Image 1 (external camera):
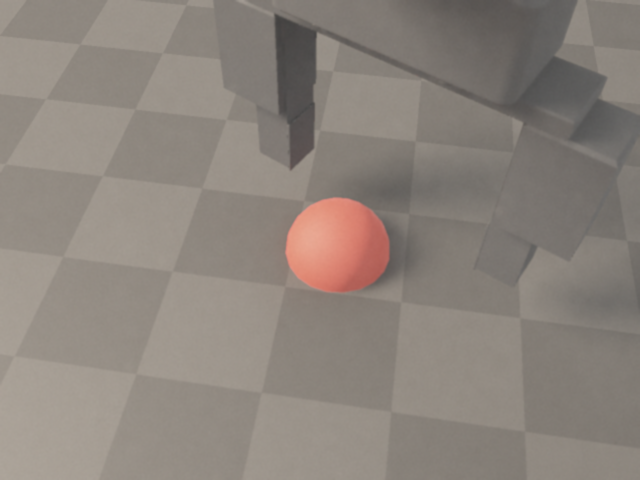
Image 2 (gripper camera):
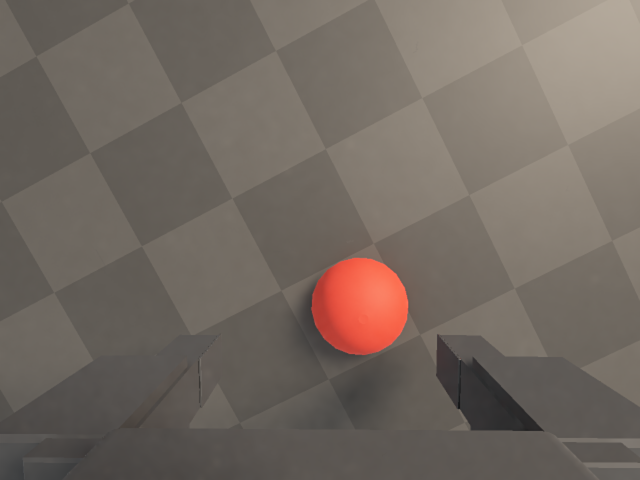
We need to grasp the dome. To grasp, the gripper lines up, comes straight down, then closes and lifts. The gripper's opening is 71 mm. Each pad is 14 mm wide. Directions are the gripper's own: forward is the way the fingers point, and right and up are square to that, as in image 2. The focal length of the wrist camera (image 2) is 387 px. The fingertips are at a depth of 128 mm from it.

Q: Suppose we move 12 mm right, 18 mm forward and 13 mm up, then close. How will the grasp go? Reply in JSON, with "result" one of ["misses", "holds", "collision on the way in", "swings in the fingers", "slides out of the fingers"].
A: {"result": "holds"}

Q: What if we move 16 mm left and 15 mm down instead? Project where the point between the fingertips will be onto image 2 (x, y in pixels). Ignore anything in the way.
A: (282, 397)

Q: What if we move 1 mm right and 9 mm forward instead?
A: (332, 345)

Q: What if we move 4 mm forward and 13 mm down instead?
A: (328, 386)

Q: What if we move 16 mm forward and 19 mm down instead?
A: (328, 386)

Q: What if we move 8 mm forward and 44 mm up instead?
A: (328, 220)

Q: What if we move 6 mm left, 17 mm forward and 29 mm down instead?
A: (313, 412)
